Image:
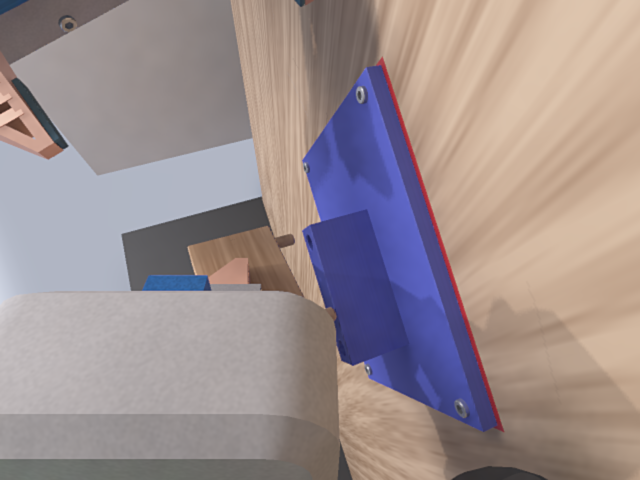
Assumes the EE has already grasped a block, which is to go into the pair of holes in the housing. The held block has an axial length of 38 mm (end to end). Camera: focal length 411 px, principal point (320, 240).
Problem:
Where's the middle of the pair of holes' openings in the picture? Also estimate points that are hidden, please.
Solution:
(325, 295)
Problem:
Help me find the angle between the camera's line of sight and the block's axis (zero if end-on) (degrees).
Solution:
74
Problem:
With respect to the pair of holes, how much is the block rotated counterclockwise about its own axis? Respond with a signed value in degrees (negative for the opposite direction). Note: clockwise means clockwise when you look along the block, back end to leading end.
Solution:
38
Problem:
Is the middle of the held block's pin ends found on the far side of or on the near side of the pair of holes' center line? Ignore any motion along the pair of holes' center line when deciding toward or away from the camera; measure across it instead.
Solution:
far side
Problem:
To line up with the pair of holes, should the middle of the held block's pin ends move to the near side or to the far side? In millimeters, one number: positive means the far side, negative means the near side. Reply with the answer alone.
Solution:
-6
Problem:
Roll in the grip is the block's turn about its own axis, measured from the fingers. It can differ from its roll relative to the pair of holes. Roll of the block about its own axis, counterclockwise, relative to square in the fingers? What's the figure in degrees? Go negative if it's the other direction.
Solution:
-4
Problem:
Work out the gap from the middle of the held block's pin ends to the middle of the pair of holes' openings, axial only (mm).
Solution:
1
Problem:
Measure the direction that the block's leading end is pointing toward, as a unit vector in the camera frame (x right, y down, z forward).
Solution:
[0.92, -0.25, 0.31]
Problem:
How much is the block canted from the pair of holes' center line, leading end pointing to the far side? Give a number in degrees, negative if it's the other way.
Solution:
1
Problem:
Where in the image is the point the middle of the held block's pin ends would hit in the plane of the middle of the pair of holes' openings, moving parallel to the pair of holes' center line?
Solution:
(313, 272)
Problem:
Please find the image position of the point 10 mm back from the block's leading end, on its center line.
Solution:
(285, 281)
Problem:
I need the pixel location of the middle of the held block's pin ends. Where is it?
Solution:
(312, 273)
